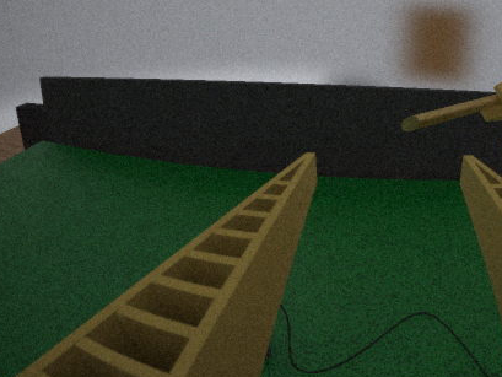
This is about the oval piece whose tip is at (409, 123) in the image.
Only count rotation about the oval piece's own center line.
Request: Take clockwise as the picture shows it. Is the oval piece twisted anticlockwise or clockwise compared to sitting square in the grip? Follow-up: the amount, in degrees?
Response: Clockwise, 15 deg

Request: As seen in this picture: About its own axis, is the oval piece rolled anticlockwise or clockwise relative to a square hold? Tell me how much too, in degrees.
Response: Clockwise, 15 deg
